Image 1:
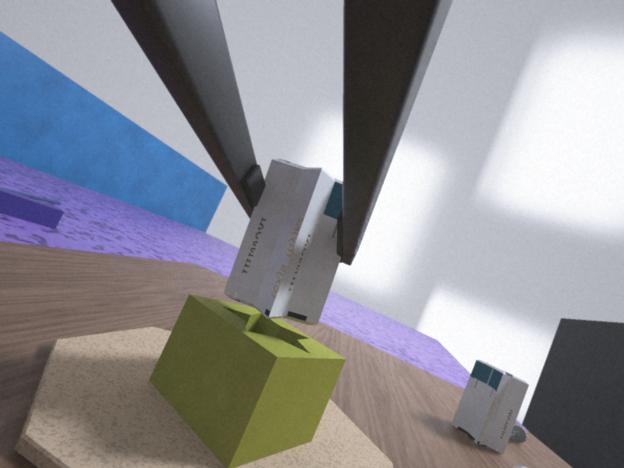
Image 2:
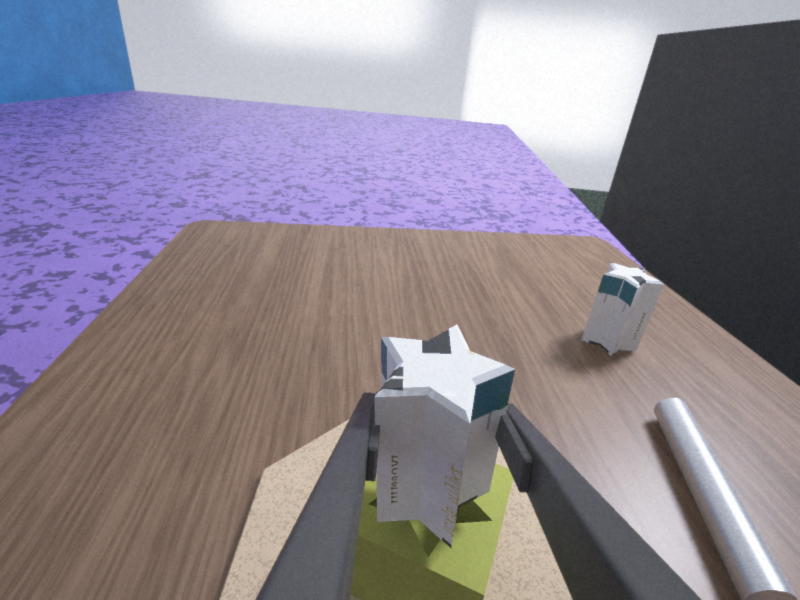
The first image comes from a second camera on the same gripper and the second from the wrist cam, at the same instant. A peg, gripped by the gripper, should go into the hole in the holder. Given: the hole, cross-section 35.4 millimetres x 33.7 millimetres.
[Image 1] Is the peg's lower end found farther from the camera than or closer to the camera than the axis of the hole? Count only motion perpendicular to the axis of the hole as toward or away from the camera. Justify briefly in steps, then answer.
Image 1: bottom at (270, 308), hole at (270, 327)
Image 2: bottom at (428, 492), hole at (430, 494)
Let g be the gap along the axis, d the offset away from image 1's camera, and s the offset to the right in image 1
s ≈ -2.5 mm
In image 1 it looks 5.6 mm out along the axis: 0.98 g + 0.21 d = 5.6
In image 2 it looks 0.6 mm out along the axis: 0.61 g + 0.71 d + 0.34 s = 0.6
Solving: g = 6.5 mm, d = -3.5 mm
So: closer
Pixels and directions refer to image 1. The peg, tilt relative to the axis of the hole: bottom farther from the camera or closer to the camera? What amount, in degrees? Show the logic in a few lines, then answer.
If it were straight, the peg would be seen about 81° from end-on
It's seen about 78° from end-on
Its tail end leans 81 - 78 = 3° closer to the camera, so its bottom points farther from the camera
So: farther, 3°
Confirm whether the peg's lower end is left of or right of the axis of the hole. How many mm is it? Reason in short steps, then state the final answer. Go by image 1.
Bottom at (270, 308), hole at (270, 327)
Gap along the axis ≈ 6.4 mm
Pushed straight in, it lands at (262, 326)
Its miss has a component of 7.2 px left
Scale that way ≈ 2.96 px/mm
Offset = 7.2 / 2.96 = 2.4 mm
So: left, 2.4 mm
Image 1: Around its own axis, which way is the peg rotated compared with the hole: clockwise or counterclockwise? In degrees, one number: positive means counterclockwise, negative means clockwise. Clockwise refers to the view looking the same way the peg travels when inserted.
+22
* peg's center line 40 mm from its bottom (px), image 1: (310, 196)
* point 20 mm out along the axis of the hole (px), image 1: (293, 274)
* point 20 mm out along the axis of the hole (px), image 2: (438, 446)
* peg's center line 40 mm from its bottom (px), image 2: (437, 387)
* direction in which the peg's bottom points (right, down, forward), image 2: [-0.02, 0.84, 0.55]
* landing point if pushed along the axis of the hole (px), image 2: (426, 506)
